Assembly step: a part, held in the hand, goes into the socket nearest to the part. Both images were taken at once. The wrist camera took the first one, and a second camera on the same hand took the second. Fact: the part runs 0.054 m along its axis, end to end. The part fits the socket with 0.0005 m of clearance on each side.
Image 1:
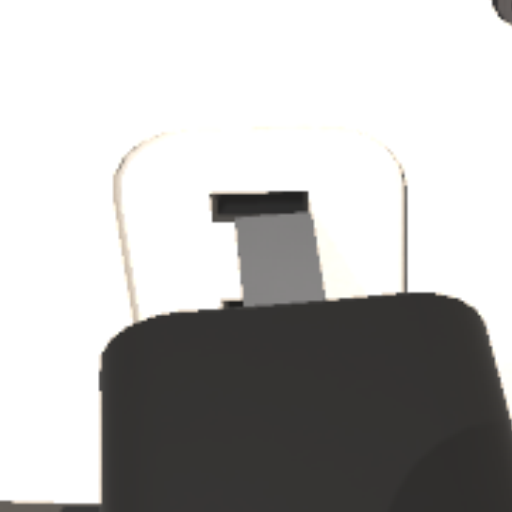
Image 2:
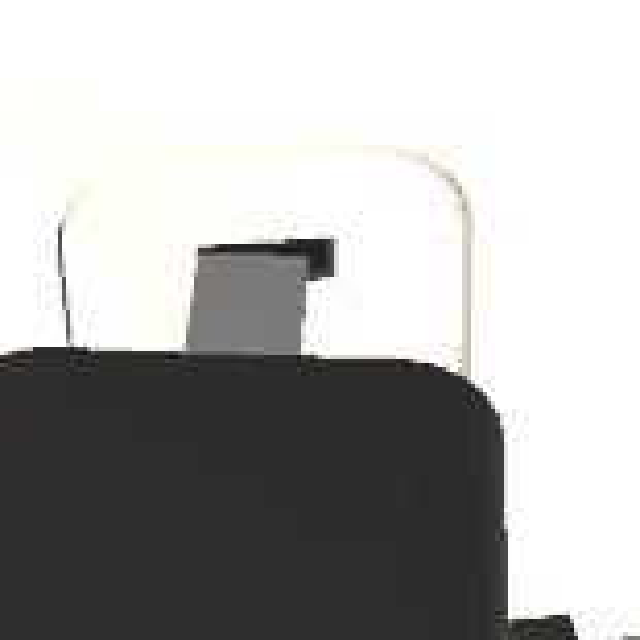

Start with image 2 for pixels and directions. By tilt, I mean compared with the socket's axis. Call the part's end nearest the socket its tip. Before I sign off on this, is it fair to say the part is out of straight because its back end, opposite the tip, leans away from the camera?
No
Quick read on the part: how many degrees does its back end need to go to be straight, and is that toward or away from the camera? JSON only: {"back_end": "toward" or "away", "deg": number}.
{"back_end": "away", "deg": 2}
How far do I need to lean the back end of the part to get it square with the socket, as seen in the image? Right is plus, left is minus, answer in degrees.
6°
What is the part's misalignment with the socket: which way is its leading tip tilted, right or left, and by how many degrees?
Right, 6 degrees
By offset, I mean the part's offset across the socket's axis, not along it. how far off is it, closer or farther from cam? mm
closer, 0.6 mm
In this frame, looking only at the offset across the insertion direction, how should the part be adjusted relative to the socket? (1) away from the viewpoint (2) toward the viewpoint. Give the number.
1
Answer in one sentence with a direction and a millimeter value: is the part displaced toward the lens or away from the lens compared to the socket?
It is displaced 0.6 mm toward the lens.
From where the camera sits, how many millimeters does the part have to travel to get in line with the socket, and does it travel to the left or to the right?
0.9 mm, to the right
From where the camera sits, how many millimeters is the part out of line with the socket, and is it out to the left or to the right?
0.9 mm, to the left
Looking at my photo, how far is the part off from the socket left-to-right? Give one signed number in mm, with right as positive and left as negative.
-0.9 mm
